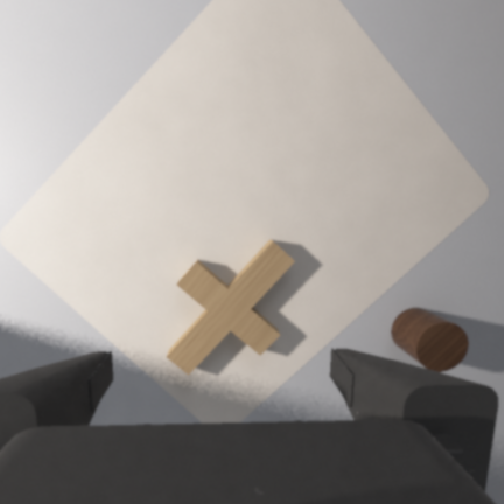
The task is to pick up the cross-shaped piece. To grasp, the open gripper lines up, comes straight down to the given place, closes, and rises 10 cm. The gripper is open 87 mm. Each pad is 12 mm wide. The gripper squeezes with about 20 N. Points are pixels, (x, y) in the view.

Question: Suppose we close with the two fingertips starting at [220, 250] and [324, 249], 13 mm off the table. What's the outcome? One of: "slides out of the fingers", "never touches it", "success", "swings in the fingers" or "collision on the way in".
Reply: slides out of the fingers
